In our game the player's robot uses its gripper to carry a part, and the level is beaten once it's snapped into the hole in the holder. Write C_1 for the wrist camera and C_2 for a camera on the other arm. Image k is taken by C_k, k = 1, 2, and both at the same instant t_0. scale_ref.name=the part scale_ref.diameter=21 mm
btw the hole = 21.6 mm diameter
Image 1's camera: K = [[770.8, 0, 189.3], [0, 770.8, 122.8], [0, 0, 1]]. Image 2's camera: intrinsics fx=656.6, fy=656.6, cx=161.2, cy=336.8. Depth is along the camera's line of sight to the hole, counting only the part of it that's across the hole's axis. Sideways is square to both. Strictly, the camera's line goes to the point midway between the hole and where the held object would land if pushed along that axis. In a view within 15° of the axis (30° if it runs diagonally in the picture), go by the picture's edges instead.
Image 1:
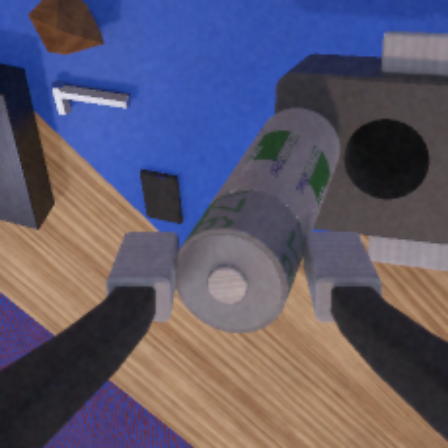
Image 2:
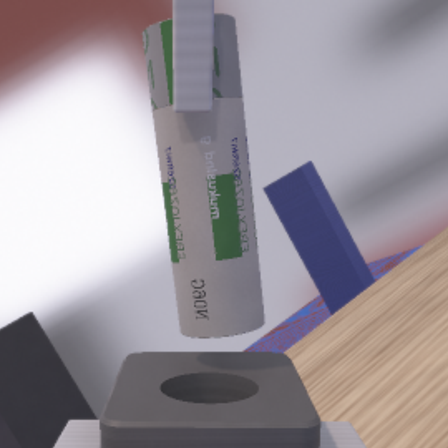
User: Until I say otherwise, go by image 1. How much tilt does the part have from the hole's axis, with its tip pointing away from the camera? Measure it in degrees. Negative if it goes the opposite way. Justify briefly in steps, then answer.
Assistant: If it were straight, the part would be seen about 16° from end-on
It's seen about 23° from end-on
Its tail end leans 23 - 16 = 7° away from the camera, so its tip points toward the camera
=> -7

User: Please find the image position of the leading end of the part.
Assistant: (299,146)

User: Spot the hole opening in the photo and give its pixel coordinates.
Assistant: (386,159)

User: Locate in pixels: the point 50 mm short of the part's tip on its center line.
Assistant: (254,232)

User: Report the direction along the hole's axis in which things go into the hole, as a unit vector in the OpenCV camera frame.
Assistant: [0.29, -0.21, 0.93]

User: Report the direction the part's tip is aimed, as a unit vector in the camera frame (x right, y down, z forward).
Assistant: [0.30, -0.32, 0.90]

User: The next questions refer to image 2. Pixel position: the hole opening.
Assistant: (209,387)

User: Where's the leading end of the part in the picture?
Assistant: (222,328)

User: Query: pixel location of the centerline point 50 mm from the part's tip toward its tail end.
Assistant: (198,118)

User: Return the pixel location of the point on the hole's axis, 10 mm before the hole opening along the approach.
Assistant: (209,342)

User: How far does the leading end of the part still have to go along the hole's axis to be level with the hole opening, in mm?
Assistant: 8.1 mm

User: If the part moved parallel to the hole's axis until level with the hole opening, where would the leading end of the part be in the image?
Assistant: (222,359)

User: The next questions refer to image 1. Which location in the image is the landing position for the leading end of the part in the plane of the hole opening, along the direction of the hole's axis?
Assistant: (303,139)

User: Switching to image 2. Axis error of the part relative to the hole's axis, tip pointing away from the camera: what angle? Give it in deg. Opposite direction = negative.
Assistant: -1
